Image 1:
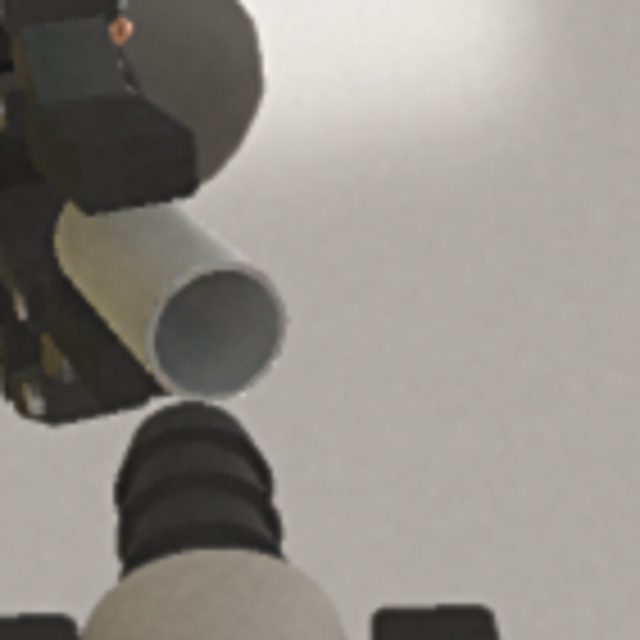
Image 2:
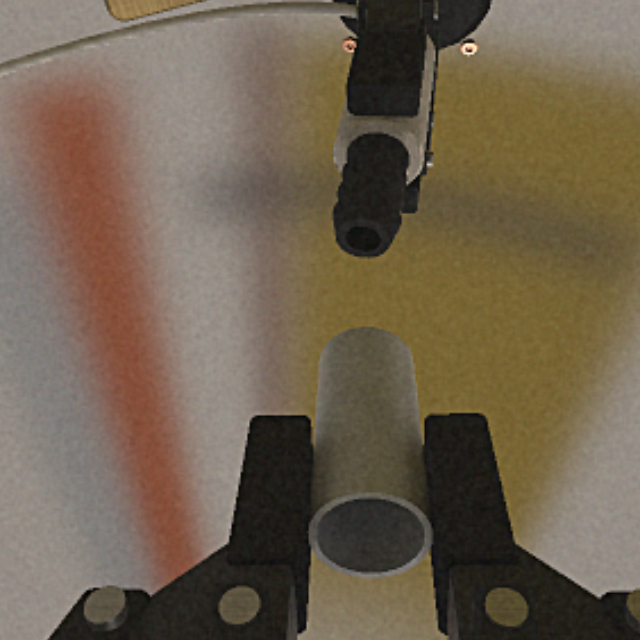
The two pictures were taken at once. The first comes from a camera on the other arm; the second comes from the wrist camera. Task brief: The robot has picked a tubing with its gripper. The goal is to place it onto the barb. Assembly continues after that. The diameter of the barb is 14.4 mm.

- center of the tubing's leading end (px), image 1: (217, 333)
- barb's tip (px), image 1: (189, 451)
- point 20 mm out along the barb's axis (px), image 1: (176, 338)
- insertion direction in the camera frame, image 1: [0.05, 0.44, -0.90]
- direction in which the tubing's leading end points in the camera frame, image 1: [0.33, 0.27, -0.90]
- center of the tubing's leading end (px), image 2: (366, 364)
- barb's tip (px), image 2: (363, 239)
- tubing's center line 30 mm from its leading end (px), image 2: (369, 496)
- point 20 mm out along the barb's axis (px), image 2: (348, 317)
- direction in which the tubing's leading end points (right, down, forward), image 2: [0.04, -0.47, 0.88]
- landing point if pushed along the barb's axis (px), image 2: (382, 256)
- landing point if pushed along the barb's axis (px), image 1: (241, 481)
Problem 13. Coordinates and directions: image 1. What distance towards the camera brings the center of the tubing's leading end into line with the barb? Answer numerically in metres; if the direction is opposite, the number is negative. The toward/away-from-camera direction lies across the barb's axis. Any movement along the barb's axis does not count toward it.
0.0043
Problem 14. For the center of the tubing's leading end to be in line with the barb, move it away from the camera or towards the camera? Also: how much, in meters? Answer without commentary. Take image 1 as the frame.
towards, 0.0043 m
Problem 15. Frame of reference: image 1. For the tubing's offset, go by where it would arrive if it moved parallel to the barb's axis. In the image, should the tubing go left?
Yes
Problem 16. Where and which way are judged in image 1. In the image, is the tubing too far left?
No
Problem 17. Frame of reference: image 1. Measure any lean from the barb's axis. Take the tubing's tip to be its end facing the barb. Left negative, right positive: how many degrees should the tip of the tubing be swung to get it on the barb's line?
-17.4°
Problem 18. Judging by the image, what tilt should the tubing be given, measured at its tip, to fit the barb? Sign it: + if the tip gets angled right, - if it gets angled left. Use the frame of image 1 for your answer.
-17.4°
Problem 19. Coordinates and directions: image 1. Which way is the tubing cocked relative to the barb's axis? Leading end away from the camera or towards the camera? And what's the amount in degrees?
towards, 7.2°
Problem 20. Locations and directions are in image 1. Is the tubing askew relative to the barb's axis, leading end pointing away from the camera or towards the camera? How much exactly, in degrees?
towards, 7.2°
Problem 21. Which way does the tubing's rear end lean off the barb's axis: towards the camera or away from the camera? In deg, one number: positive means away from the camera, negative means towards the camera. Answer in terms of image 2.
-17.9
